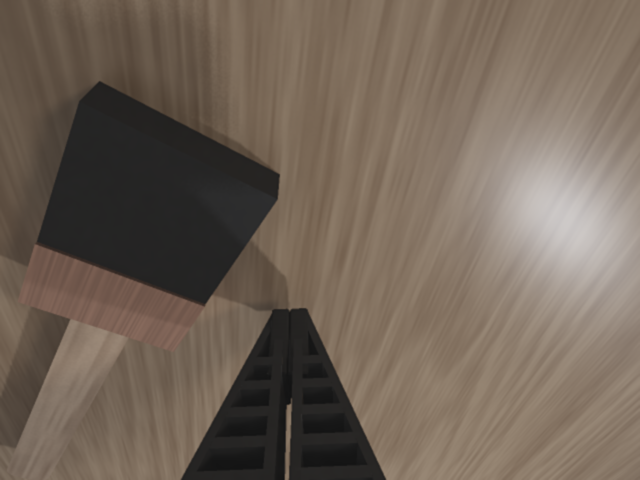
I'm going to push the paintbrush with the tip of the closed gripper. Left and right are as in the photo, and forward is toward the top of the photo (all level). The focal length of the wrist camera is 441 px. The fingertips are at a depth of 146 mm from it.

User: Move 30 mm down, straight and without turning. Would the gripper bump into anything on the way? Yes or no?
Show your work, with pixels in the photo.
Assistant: Path of the gripper's tip: [291, 324] to [293, 263]
Height above the table: 8 mm to -21 mm
After 9 mm, a finger hits the table at [306, 289].
Answer: Yes
